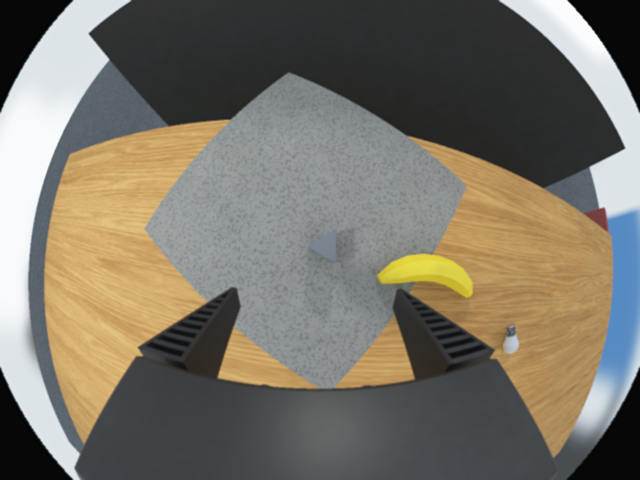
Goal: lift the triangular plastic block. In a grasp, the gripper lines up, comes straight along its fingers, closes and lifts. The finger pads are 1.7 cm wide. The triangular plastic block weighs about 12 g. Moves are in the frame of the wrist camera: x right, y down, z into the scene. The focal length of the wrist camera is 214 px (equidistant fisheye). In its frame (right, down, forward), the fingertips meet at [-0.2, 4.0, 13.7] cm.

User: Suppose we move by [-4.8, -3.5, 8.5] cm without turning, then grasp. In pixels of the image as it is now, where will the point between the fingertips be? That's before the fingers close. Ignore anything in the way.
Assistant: [272, 244]

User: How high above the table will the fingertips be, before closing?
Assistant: 1.6 cm

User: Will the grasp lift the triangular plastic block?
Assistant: No
